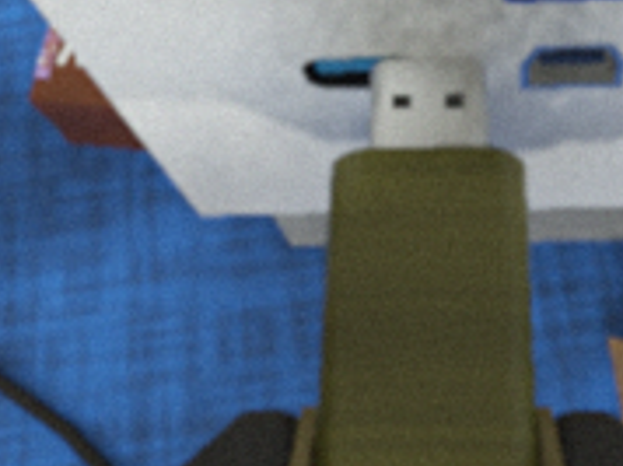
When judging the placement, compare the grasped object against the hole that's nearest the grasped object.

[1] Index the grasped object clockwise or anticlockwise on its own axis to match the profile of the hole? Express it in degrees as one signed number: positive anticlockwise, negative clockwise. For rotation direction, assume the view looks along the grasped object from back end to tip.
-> +1
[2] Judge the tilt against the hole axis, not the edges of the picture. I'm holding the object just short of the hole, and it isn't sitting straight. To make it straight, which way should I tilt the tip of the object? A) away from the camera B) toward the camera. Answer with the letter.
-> B
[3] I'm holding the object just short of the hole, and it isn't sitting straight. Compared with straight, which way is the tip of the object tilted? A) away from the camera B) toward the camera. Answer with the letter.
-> A
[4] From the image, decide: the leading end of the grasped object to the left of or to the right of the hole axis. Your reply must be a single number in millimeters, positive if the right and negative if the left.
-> +6.7
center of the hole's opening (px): x=361, y=73
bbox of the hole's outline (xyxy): [301, 55, 420, 89]
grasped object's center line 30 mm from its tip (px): x=427, y=381
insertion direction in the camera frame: [0.00, -0.90, 0.43]
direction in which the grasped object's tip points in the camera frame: [0.01, -0.86, 0.52]
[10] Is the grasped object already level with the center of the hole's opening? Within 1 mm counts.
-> yes
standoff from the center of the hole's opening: 0.5 mm
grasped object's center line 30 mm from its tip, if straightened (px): x=429, y=388
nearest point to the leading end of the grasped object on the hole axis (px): x=361, y=77
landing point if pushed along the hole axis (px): x=429, y=70
